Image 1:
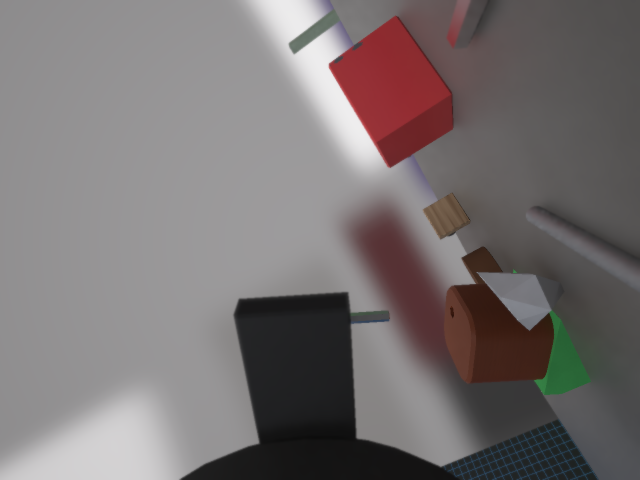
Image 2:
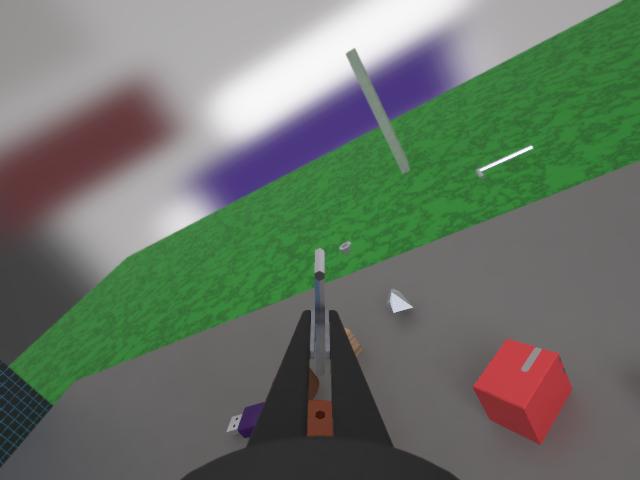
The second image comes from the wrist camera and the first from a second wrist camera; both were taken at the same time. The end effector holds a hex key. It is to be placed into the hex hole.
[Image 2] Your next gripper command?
It's lined up and straight, so push it straight in.
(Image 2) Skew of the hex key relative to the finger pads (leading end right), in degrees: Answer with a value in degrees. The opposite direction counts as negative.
0
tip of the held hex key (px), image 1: [389, 315]
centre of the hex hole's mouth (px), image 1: [452, 311]
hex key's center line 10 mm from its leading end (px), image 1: [366, 317]
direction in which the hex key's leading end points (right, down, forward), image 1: [1.00, -0.07, -0.03]
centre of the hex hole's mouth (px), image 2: [320, 414]
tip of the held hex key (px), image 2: [320, 373]
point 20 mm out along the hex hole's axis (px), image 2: [320, 385]
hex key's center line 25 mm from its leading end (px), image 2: [320, 330]
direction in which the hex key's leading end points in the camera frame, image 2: [0.01, 0.91, 0.41]
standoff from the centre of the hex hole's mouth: 27.7 mm
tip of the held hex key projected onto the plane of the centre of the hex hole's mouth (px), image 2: [320, 415]
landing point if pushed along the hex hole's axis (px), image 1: [452, 311]
